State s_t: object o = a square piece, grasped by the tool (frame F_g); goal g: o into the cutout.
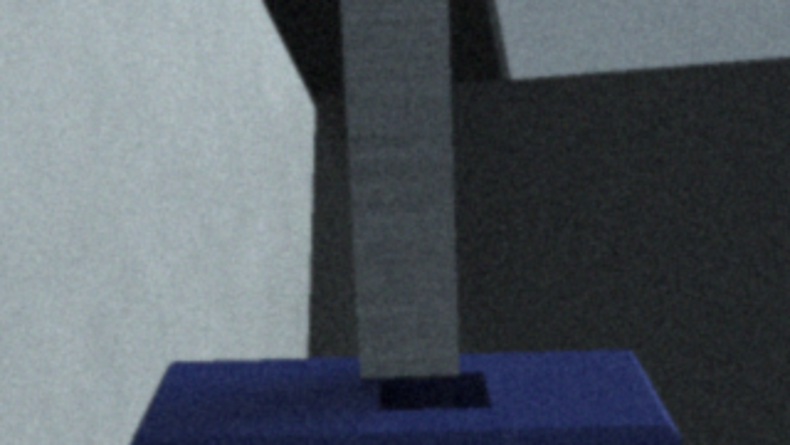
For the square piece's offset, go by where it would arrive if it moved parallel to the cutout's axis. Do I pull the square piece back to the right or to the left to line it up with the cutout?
right
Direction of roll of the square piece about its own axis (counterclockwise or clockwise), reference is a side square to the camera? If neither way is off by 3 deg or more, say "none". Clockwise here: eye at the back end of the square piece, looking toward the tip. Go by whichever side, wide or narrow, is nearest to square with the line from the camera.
none
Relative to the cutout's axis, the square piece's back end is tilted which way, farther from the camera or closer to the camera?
farther
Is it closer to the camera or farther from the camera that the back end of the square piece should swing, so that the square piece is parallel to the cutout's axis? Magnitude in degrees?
12 deg closer
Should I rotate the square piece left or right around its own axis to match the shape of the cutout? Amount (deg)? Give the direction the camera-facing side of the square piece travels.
1 deg right
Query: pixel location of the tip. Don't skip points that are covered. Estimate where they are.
(410, 374)
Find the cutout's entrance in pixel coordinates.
(432, 390)
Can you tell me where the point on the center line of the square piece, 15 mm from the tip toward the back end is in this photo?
(401, 172)
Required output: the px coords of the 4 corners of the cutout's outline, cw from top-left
(378, 374), (483, 371), (491, 407), (377, 411)
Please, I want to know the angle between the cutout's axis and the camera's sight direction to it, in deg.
71
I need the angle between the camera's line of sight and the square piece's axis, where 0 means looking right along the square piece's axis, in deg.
84
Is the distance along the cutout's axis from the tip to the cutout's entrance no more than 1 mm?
yes
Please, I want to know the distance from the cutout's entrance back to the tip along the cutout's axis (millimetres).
0.9
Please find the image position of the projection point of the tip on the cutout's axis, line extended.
(432, 379)
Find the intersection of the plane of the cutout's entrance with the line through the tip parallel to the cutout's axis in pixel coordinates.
(410, 384)
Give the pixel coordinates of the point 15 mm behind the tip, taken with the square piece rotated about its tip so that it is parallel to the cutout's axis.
(403, 175)
